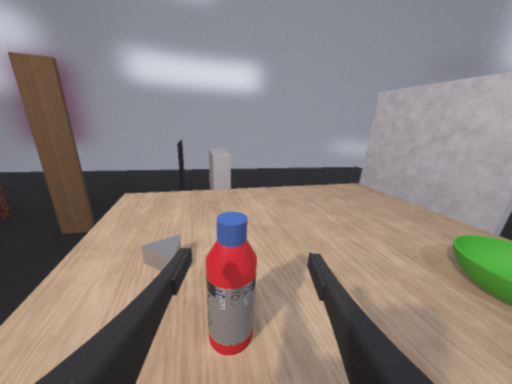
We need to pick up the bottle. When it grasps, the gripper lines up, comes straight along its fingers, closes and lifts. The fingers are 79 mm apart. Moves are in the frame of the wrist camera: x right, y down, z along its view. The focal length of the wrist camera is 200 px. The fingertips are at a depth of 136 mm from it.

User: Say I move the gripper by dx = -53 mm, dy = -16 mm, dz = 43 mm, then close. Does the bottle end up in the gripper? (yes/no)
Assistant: no

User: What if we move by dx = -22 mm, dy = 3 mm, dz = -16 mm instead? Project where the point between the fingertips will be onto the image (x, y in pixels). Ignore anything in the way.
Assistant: (213, 270)

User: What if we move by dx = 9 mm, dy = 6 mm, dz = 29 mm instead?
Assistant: (262, 252)

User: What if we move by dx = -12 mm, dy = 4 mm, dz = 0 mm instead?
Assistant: (232, 261)

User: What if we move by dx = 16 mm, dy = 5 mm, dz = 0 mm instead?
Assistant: (273, 263)

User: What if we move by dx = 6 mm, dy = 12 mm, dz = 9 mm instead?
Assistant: (258, 269)

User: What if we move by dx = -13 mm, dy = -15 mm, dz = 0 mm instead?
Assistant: (230, 234)

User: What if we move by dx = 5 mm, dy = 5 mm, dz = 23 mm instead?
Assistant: (256, 253)
